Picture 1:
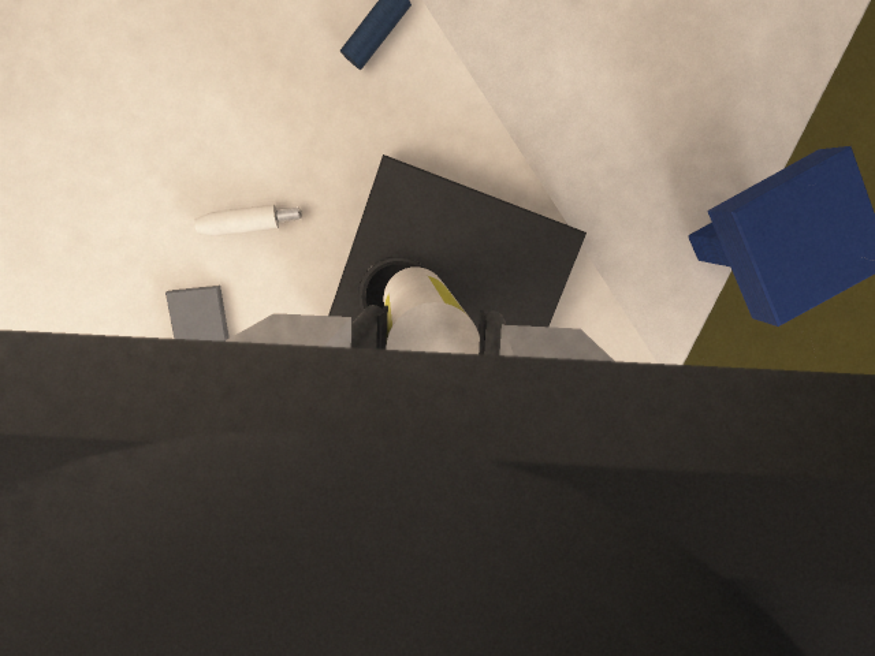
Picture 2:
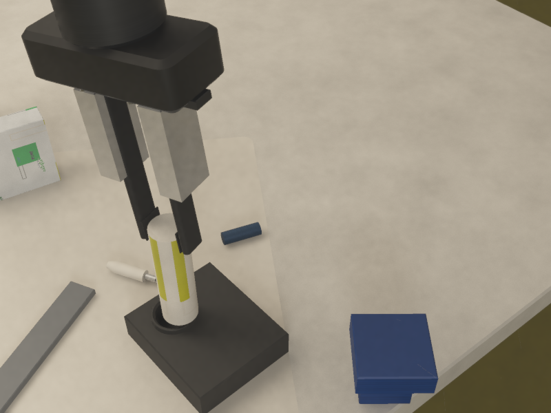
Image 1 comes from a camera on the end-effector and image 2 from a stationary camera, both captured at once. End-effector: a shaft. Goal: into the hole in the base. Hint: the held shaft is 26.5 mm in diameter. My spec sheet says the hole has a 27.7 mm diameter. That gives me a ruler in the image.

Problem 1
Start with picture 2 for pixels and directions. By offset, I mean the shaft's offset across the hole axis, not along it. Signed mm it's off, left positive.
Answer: -5.4 mm
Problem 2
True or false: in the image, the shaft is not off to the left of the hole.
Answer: True
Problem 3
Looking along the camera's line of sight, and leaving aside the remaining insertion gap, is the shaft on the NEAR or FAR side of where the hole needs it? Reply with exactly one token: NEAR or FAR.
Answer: NEAR
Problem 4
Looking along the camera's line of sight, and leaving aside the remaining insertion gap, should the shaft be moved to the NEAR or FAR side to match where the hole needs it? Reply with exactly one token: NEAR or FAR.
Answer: FAR
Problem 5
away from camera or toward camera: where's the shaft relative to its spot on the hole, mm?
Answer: toward camera, 4.5 mm
